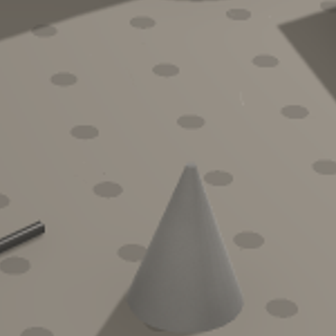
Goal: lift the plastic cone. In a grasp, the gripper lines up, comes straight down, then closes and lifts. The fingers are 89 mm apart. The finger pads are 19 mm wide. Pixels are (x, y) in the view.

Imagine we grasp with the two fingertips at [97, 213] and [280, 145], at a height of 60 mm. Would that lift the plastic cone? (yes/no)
yes
